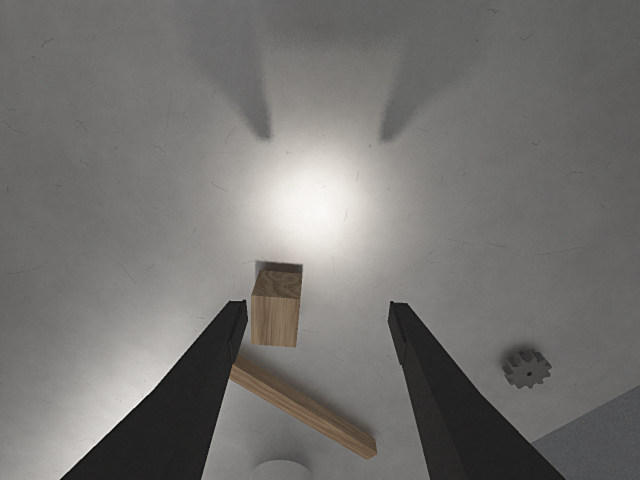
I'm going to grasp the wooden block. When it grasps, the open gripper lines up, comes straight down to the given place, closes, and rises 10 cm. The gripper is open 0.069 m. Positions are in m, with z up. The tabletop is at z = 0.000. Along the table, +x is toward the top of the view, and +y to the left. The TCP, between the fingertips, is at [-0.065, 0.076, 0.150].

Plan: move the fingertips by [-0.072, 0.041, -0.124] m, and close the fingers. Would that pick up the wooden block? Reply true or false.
true

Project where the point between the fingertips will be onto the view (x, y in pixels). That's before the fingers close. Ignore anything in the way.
[274, 290]

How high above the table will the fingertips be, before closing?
0.026 m

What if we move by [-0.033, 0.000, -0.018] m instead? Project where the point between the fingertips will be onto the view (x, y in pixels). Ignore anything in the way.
[318, 336]

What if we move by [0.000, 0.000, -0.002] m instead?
[318, 308]

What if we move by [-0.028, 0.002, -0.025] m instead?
[314, 322]

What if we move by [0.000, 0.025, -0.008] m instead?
[270, 301]

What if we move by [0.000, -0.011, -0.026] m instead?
[337, 281]

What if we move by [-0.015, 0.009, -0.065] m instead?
[306, 269]

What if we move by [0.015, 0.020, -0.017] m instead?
[279, 265]

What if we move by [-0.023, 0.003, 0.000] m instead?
[312, 346]
